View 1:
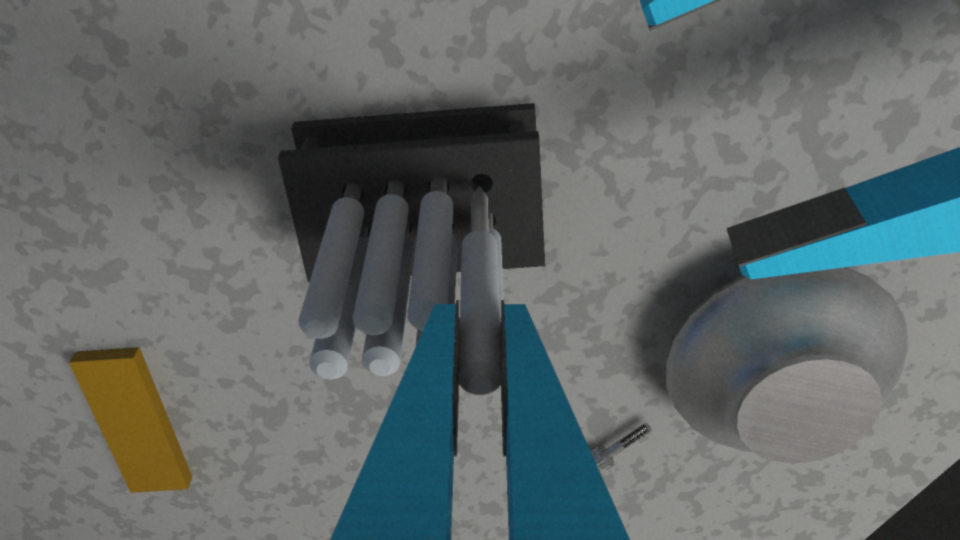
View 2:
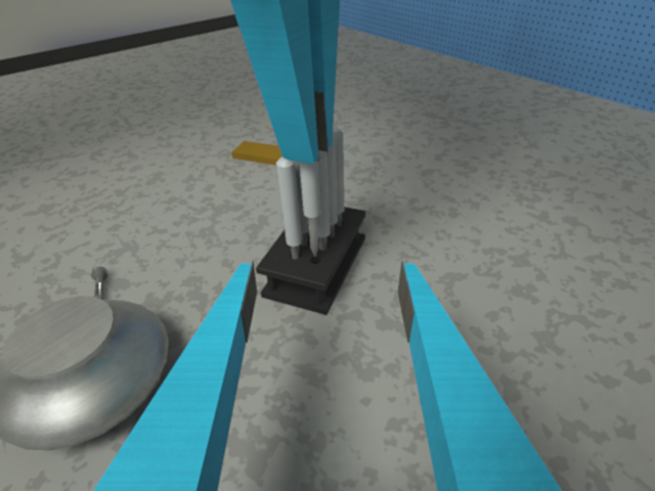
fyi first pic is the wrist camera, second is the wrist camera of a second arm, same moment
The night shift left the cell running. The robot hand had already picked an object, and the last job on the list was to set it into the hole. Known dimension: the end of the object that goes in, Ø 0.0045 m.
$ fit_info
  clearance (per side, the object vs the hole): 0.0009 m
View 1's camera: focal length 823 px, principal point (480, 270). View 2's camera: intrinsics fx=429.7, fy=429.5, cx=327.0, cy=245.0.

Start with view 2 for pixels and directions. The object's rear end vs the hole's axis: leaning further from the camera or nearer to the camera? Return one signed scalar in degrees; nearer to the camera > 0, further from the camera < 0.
0
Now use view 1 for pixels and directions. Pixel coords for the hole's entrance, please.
(481, 183)
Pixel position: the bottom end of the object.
(479, 187)
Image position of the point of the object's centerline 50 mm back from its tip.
(479, 291)
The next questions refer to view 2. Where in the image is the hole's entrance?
(315, 260)
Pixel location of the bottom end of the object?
(315, 256)
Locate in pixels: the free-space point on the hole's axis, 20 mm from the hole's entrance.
(313, 232)
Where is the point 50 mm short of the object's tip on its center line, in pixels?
(309, 180)
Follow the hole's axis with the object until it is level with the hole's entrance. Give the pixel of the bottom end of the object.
(315, 259)
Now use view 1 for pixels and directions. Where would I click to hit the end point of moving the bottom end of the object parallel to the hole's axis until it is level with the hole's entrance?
(479, 184)
